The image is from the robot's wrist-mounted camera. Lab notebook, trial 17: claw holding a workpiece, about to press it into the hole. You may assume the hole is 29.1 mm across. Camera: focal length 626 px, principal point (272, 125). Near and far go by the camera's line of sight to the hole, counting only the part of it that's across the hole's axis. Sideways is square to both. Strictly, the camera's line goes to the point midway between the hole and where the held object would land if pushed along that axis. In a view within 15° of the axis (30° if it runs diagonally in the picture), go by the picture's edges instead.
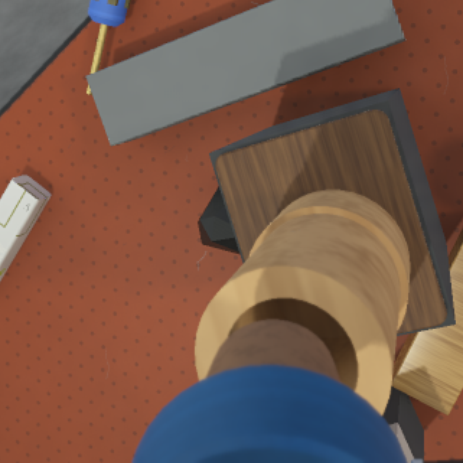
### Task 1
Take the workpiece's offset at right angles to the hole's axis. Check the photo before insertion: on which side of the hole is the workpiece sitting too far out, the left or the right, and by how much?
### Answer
The left, 2 mm

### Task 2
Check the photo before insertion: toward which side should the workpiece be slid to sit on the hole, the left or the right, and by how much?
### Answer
The right, 2 mm

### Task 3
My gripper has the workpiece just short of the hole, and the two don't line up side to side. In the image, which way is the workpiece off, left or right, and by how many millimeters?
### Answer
Left, 2 mm

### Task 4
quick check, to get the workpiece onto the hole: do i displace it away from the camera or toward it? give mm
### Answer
away from the camera, 4 mm

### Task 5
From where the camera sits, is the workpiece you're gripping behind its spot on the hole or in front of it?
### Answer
In front

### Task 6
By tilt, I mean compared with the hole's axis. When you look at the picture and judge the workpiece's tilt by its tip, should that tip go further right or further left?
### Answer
The tip should go further right.
